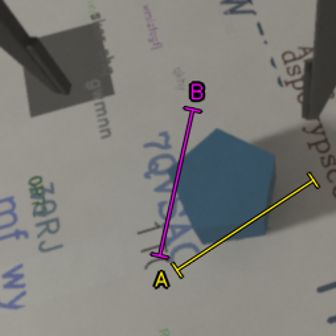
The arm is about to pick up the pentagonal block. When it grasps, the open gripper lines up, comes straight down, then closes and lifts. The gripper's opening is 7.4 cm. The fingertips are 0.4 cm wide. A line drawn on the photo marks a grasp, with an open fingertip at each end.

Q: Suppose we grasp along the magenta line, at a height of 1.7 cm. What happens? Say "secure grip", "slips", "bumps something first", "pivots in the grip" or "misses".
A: slips
